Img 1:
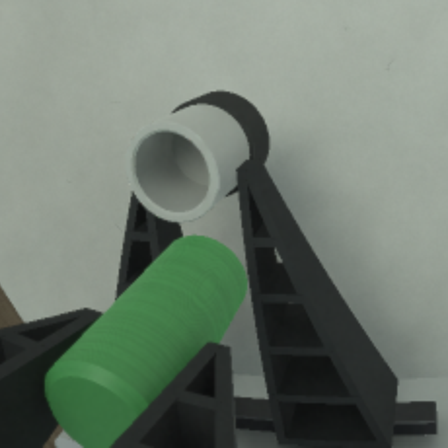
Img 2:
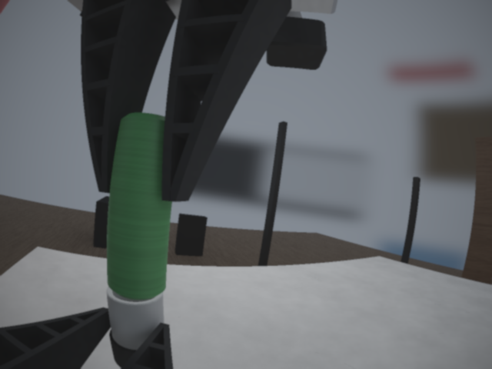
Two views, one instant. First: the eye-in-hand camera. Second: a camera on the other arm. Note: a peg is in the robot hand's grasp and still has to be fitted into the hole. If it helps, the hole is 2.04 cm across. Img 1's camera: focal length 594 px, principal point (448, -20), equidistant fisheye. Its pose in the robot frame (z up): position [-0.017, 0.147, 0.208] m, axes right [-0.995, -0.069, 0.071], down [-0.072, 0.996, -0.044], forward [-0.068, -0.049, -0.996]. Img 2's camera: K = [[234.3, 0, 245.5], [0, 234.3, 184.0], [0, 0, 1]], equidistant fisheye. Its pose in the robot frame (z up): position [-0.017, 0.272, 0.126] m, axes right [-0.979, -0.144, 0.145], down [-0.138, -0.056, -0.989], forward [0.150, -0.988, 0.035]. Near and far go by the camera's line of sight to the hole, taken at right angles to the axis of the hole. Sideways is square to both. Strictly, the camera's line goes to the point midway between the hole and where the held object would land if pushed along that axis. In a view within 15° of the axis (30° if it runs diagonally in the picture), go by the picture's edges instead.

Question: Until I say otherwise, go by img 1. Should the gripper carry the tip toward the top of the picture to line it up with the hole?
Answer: Yes

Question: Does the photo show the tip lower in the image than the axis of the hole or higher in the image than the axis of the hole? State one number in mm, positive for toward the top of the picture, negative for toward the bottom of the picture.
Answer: -22.6

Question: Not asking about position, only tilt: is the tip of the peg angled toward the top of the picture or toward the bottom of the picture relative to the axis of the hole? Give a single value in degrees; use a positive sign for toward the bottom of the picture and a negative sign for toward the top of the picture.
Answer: -1.7

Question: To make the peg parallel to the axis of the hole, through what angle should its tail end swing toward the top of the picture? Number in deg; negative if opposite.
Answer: 1.7

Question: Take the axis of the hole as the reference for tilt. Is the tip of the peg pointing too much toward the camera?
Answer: No
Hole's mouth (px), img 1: (169, 173)
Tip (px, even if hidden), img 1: (206, 272)
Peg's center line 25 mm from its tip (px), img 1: (165, 327)
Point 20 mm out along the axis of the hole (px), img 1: (130, 198)
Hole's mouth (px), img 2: (134, 290)
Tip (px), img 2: (136, 287)
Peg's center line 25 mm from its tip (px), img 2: (139, 215)
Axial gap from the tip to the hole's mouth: 12.0 mm
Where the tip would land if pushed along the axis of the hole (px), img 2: (138, 317)
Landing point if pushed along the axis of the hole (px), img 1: (224, 251)

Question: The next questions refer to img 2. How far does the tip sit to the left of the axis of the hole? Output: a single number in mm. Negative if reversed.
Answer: -0.9

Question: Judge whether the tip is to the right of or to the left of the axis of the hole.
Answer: Right
